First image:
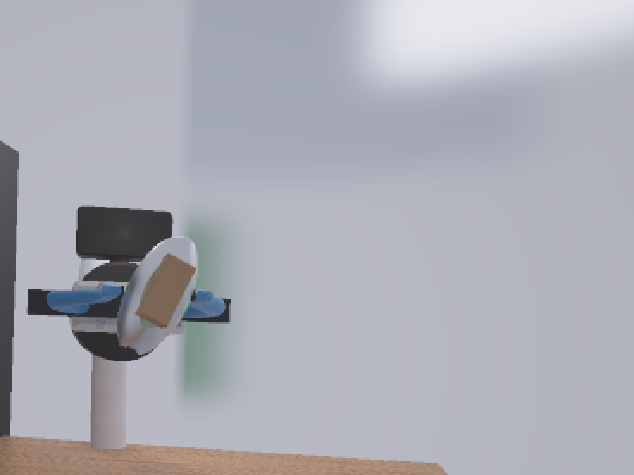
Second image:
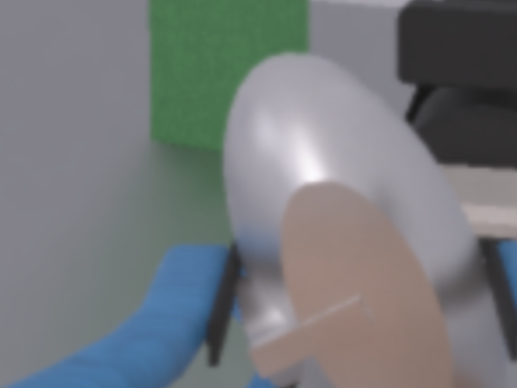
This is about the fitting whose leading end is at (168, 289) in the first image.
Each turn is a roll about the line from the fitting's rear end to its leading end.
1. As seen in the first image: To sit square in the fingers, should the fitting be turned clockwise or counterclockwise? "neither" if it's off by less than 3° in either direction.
counterclockwise
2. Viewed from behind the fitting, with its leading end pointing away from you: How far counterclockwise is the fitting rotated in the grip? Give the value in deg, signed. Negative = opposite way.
25
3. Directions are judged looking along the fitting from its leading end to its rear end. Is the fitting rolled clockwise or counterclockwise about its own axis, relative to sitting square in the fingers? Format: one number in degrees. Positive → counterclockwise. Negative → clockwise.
-25
